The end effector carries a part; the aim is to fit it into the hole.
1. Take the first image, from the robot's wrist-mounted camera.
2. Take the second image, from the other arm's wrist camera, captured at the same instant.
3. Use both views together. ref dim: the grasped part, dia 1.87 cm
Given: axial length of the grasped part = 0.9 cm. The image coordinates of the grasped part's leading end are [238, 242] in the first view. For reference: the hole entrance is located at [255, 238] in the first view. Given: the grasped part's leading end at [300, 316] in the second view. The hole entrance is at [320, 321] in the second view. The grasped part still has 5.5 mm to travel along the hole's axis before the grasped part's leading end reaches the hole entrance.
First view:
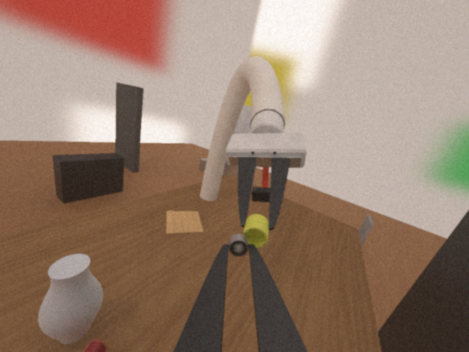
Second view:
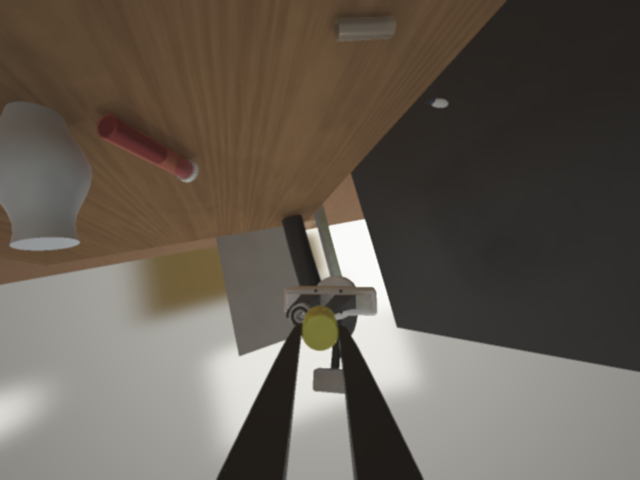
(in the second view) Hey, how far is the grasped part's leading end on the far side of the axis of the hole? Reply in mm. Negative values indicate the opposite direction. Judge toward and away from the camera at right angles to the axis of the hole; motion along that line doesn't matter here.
-0.3
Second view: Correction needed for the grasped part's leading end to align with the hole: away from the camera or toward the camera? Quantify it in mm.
away, 0.3 mm
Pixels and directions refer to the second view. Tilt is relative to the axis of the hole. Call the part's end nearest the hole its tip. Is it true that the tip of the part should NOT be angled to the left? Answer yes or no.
yes
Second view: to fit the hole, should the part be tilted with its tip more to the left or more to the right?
right
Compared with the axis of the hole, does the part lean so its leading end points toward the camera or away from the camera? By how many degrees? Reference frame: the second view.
toward, 5.2 degrees
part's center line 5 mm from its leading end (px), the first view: [238, 245]
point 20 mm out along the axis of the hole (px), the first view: [252, 253]
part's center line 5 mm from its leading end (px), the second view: [302, 315]
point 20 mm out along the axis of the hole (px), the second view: [320, 314]
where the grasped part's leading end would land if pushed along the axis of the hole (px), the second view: [299, 318]
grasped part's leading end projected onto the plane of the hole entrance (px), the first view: [239, 238]
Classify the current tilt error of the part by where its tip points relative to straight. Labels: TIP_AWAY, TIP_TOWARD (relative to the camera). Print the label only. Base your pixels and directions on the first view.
TIP_AWAY
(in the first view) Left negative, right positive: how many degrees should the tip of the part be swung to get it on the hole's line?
10.2°
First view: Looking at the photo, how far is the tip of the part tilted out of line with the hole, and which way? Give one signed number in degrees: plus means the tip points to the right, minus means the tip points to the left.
-10.2°
